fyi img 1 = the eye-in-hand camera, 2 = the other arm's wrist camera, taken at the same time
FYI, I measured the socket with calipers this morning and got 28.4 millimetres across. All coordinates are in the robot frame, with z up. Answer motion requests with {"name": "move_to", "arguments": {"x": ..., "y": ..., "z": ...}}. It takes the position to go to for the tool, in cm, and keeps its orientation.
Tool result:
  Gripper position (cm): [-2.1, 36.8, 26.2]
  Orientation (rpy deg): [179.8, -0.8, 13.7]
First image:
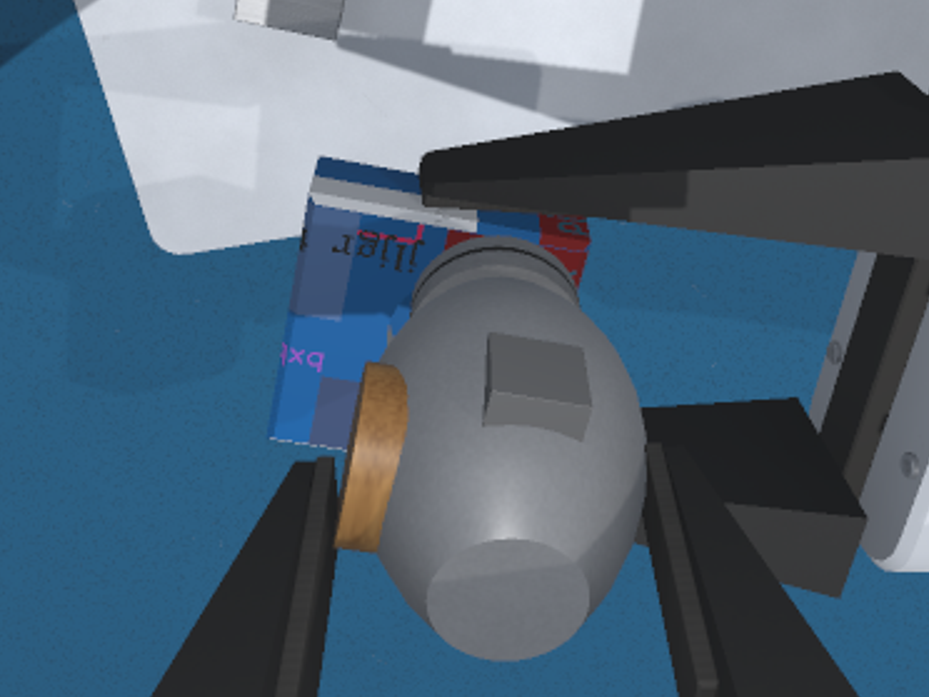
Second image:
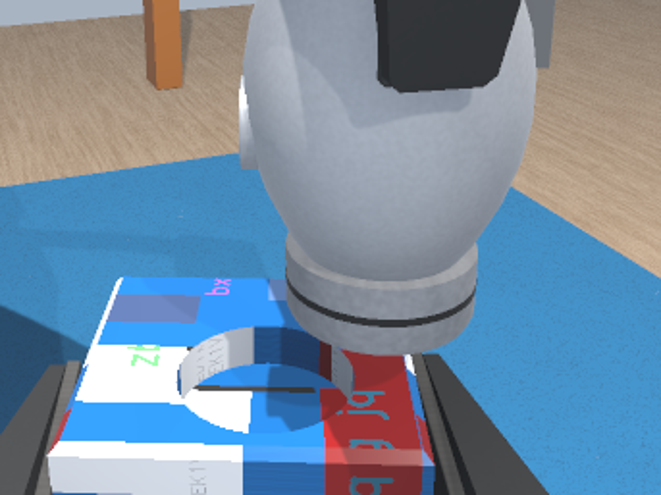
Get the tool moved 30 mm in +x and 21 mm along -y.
{"name": "move_to", "arguments": {"x": 0.9, "y": 34.7, "z": 26.2}}
